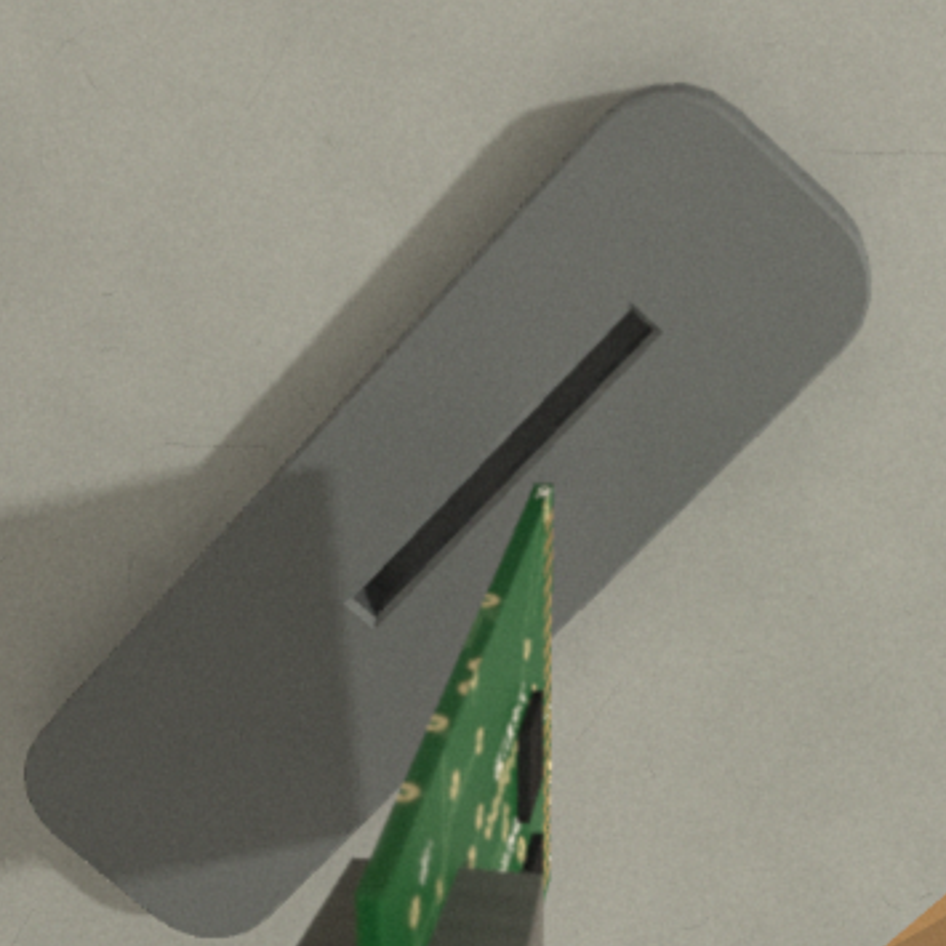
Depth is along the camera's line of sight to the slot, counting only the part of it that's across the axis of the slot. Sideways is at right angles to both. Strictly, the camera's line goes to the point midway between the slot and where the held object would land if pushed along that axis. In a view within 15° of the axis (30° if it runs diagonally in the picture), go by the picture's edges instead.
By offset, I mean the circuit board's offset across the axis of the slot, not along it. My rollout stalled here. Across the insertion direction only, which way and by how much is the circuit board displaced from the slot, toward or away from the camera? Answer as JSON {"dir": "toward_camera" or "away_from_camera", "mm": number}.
{"dir": "away_from_camera", "mm": 11.6}

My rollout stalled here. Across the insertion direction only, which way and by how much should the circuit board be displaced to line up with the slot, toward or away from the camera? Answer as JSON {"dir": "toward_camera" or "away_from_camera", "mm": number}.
{"dir": "toward_camera", "mm": 11.6}

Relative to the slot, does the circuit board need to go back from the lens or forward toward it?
Forward toward the lens, 11.6 mm.

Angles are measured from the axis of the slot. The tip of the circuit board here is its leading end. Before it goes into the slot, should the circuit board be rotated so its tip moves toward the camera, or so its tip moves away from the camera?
It should be rotated so its tip moves away from the camera.

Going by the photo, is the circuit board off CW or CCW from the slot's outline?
It's off 41° CCW.

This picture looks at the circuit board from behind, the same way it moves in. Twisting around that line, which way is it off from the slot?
Counterclockwise.

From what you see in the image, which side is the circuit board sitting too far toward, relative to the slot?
The right

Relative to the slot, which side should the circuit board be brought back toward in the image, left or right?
Left

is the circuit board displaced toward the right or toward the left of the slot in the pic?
toward the right
